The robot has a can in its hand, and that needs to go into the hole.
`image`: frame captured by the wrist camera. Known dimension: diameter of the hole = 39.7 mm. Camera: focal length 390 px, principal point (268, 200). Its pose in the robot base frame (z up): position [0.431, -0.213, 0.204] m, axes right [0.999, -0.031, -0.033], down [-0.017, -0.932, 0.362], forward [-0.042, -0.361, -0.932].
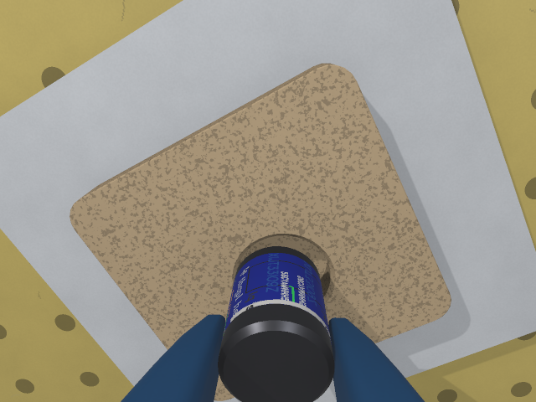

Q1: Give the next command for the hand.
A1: Move the can 2.6 mm right. Then push it straight in.

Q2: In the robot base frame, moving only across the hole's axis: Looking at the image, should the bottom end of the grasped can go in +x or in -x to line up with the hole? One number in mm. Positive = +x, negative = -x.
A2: 2.6

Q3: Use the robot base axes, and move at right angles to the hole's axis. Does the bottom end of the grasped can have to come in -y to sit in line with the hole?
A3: No

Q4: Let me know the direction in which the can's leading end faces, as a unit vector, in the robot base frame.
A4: [0.00, 0.00, -1.00]

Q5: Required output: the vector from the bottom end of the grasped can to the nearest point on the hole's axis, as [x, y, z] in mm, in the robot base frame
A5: [2.6, 0.9, 0.0]

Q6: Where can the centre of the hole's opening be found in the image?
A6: (283, 279)

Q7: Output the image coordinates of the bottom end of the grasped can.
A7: (277, 281)

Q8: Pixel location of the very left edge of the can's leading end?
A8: (239, 281)

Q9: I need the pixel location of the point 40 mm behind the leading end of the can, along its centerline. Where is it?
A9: (276, 350)

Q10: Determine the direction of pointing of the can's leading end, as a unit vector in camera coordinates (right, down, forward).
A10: [0.03, -0.36, 0.93]

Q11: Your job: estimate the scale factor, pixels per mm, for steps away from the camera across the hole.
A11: 2.0

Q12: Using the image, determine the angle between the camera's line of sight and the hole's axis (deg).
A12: 33°

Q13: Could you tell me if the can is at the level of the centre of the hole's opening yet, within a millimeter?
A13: Yes

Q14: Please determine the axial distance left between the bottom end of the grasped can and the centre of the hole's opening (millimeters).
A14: 0.2 mm

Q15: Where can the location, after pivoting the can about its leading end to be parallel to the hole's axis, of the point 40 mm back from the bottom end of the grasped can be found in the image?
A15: (276, 350)

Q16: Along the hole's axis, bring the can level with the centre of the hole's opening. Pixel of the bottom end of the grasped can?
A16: (277, 281)
